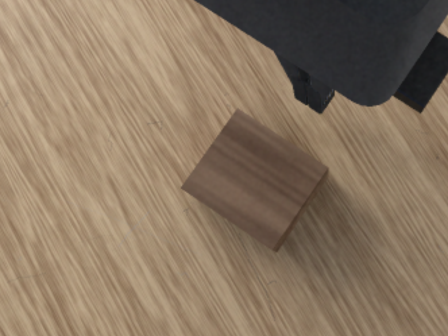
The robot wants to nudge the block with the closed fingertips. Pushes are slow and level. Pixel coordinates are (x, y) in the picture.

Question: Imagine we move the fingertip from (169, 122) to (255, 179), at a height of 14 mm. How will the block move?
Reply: It slides along with almost no turn.
